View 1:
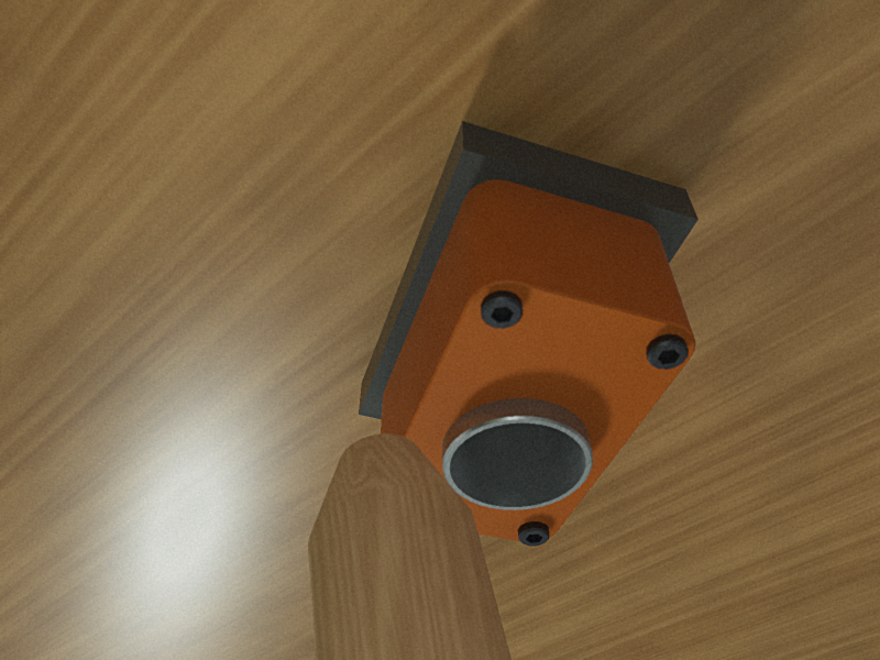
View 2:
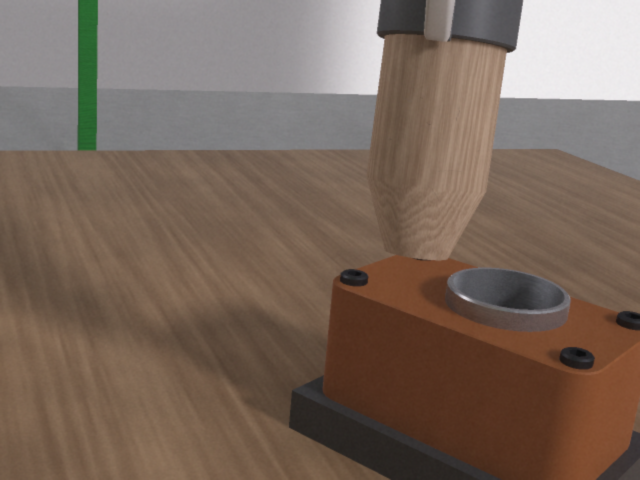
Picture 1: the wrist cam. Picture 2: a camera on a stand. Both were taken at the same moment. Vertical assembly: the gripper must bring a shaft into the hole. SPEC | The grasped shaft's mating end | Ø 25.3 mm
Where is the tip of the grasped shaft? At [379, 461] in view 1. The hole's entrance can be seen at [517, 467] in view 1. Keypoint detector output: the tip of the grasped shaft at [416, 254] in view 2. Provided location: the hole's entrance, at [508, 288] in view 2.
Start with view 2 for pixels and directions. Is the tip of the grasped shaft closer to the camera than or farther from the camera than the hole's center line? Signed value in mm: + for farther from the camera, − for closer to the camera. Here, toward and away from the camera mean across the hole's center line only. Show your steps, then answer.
View 2: tip at [416, 254], hole at [508, 288]
View 1: tip at [379, 461], hole at [517, 467]
Let g be the gap along the axis, d the offset away from view 2's camera, and s the offset to the right in view 2
s ≈ -21.3 mm
In view 2 it looks 4.0 mm out along the axis: 0.94 g + 0.33 d + 0.02 s = 4.0
In view 1 it looks -22.4 mm across the axis (right is positive): 1.0 d + 0.05 s = -22.4
Solving: g = 12.2 mm, d = -21.3 mm
Answer: -21.3
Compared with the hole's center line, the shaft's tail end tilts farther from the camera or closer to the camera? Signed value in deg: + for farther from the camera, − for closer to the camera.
11
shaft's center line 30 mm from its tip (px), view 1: [407, 630]
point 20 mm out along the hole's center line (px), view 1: [525, 561]
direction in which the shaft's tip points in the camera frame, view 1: [-0.18, -0.64, 0.74]
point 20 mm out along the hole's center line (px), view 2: [521, 206]
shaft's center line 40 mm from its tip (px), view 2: [442, 64]
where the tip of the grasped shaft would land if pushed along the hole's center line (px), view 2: [409, 306]
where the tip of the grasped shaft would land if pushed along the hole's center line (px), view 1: [383, 406]
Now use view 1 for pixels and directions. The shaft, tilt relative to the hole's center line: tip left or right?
left
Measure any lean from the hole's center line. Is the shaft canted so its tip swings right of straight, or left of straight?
Left
